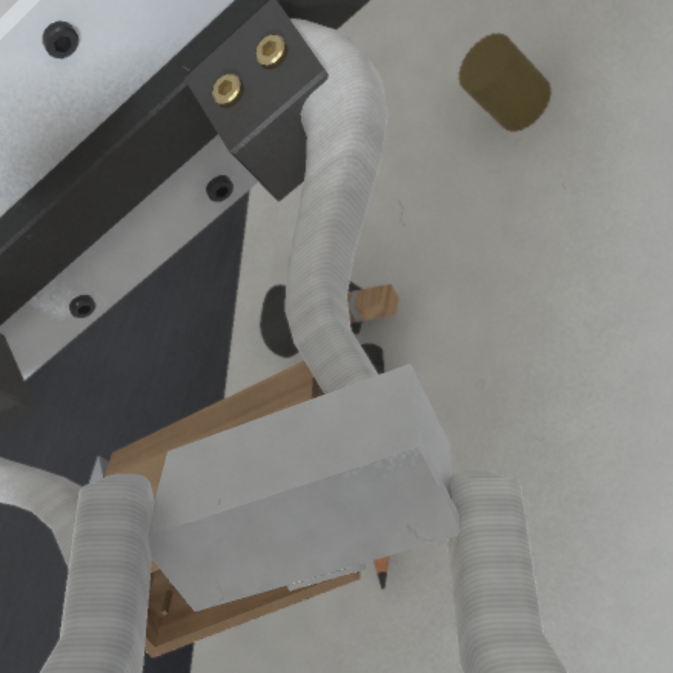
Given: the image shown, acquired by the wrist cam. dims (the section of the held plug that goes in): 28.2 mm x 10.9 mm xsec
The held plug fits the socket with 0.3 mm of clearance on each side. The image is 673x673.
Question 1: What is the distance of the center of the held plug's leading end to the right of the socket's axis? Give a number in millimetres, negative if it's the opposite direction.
7.8
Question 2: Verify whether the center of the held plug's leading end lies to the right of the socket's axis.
Yes
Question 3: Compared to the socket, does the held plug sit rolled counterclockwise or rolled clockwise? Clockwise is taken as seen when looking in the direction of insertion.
Clockwise
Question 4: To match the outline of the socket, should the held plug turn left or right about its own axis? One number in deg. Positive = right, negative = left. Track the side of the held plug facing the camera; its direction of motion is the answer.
-4
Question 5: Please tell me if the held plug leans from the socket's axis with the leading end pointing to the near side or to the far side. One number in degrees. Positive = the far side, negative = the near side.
-4
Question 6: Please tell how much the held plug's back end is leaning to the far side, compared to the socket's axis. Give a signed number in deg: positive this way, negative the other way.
4
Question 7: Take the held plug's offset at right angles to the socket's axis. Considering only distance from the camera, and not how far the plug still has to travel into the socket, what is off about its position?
It is too close to the camera
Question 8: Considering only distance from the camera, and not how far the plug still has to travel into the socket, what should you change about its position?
Move it farther from the camera
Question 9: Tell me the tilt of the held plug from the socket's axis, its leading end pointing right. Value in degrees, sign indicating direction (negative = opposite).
0
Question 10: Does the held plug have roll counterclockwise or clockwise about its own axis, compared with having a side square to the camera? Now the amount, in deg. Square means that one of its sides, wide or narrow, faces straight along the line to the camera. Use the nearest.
31° counterclockwise
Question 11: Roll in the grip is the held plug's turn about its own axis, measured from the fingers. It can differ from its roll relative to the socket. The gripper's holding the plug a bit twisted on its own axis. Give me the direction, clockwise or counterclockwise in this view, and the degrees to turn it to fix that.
Clockwise, 26°
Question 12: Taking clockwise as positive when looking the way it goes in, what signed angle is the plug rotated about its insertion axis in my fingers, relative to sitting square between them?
-26°
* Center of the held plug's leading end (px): x=306, y=445
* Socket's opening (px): x=219, y=584
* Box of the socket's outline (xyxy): [103, 513, 339, 647]
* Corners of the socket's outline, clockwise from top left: x=103, y=592, x=293, y=513, x=339, y=576, x=154, y=647
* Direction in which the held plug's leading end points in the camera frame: [0.08, -0.69, 0.71]
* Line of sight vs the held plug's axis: 39°
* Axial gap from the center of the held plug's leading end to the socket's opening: 6.0 mm
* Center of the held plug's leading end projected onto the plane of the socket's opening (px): x=309, y=414
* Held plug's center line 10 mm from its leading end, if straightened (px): x=301, y=503
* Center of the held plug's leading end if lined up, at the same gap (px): x=213, y=617
